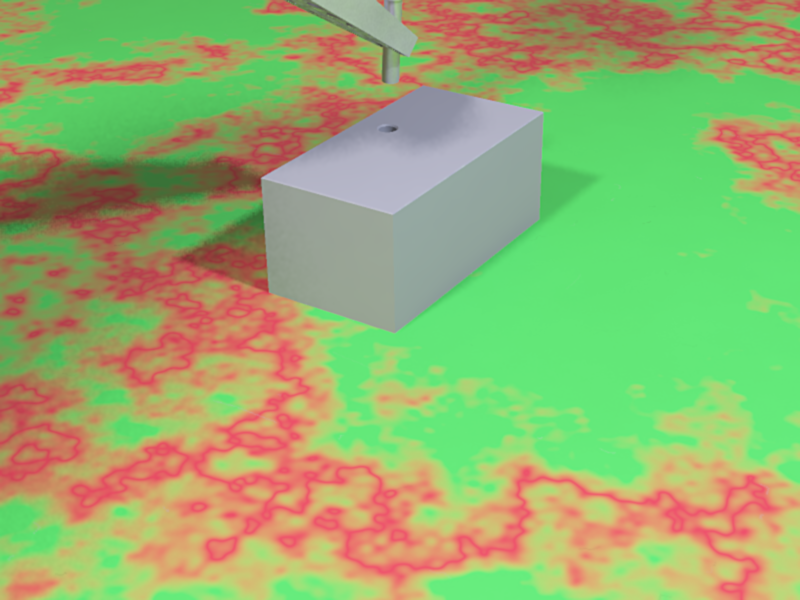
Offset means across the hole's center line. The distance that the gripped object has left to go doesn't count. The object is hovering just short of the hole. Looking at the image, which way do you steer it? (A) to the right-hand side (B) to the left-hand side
B
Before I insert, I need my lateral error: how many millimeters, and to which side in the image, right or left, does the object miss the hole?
1.2 mm, right
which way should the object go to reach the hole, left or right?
left
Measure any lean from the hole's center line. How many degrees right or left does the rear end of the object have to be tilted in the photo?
3° left.
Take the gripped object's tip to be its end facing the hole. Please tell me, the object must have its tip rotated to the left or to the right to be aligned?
To the right.
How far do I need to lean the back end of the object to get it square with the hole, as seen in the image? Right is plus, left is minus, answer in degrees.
-3°
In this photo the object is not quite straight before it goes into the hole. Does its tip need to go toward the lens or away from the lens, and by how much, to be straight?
Toward the lens, 3°
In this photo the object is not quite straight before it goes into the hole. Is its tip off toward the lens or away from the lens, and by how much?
Away from the lens, 3°
